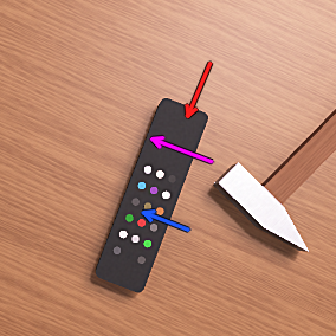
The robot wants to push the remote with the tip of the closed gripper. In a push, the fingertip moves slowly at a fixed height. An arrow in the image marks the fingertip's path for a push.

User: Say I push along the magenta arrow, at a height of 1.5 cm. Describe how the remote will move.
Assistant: It slides, and turns counterclockwise by about 25° (seen from above).
